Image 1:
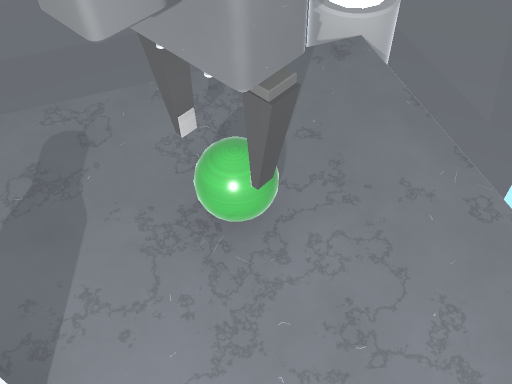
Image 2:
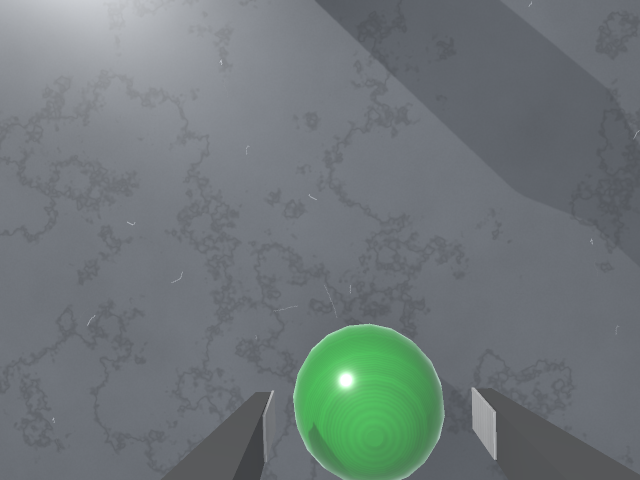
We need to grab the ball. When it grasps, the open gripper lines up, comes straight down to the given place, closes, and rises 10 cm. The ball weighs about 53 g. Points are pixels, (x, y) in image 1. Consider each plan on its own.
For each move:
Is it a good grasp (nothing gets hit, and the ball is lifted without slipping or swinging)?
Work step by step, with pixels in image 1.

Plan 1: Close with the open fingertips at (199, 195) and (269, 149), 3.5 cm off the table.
Way in: clear.
The fingers overlap it by 2.1 cm from their tips.
Width at the pads: 5.3 cm
Once gripped, the pads press on it about 10° from head-on.
Weight: about 53 g
Center of mass: (236, 179), 0.1 cm horizontally from the middle of where it's gripped
The pads can hold that.
Answer: Yes

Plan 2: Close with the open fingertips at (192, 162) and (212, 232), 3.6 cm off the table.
Way in: a finger hits the ball at (201, 156).
Answer: No
